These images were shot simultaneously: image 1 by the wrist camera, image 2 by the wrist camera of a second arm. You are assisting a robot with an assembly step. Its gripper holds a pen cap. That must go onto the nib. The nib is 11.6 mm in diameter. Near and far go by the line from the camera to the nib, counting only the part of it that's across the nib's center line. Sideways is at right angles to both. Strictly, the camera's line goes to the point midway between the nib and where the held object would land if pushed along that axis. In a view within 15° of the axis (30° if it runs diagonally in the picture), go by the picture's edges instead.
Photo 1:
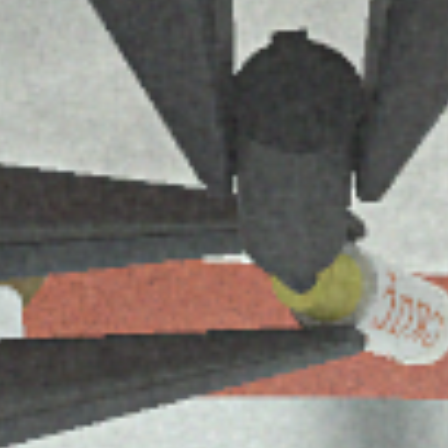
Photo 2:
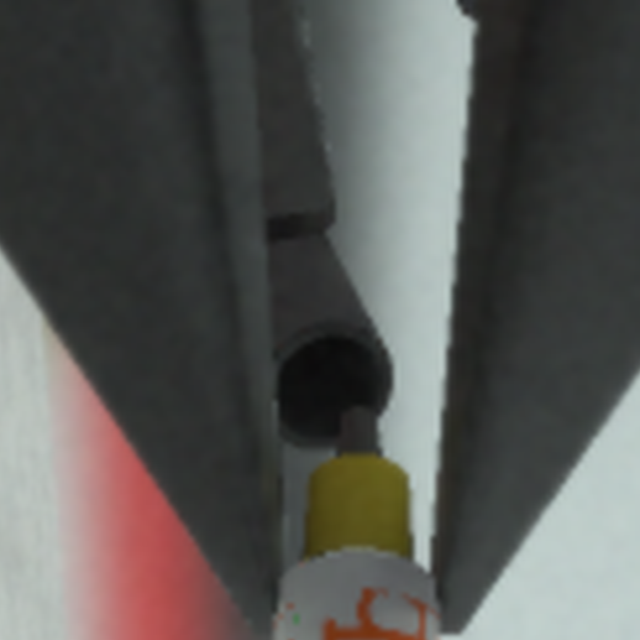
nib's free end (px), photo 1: [281, 266]
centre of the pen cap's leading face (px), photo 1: [292, 230]
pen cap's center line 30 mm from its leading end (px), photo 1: [297, 104]
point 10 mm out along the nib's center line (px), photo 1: [251, 253]
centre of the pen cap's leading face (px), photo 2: [327, 389]
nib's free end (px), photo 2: [359, 416]
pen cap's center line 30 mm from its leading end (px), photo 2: [268, 260]
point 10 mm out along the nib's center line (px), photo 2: [360, 332]
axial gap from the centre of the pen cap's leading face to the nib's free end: 6 mm
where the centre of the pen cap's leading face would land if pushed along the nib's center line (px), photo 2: [327, 443]
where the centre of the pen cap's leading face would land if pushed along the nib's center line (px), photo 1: [310, 239]

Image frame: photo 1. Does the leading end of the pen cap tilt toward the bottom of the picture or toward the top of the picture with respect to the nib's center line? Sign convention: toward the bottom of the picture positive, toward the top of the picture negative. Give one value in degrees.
25

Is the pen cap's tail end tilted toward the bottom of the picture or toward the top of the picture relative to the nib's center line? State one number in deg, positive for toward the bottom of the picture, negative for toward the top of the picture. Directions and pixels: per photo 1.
-25

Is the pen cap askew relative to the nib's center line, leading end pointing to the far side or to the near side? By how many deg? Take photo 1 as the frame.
far side, 16 degrees

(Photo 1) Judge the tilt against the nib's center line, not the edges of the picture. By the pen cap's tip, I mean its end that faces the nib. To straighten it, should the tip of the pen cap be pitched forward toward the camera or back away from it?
The tip should be pitched forward toward the camera.

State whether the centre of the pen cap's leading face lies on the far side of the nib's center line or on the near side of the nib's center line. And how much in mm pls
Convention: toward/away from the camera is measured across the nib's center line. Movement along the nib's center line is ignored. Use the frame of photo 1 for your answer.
near side, 3 mm

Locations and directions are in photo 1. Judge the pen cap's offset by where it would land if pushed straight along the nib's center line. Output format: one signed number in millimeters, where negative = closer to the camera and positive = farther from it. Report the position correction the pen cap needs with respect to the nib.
3

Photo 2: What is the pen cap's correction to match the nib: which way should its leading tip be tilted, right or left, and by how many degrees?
Left, 15 degrees

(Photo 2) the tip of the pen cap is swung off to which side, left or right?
right
